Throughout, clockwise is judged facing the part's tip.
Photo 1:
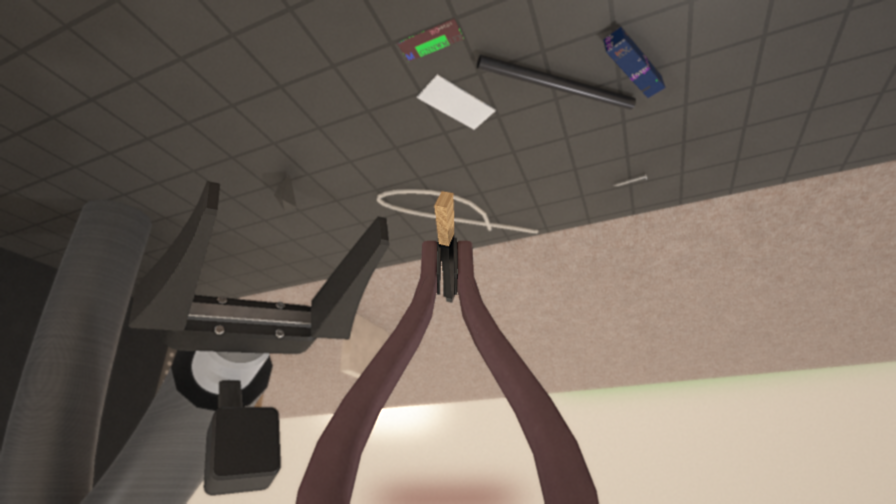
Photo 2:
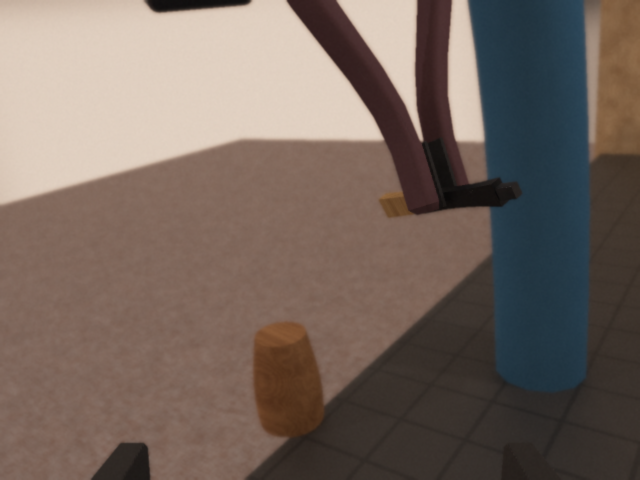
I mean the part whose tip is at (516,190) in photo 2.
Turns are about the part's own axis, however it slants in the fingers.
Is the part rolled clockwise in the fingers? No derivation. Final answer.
No
